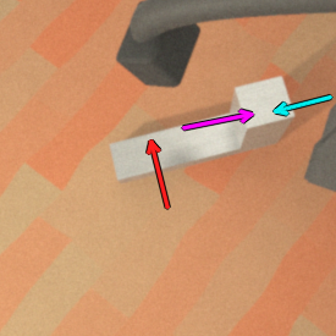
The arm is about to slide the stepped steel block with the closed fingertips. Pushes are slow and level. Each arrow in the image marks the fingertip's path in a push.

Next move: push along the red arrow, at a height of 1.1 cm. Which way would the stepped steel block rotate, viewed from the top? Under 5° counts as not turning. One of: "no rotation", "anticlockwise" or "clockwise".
clockwise
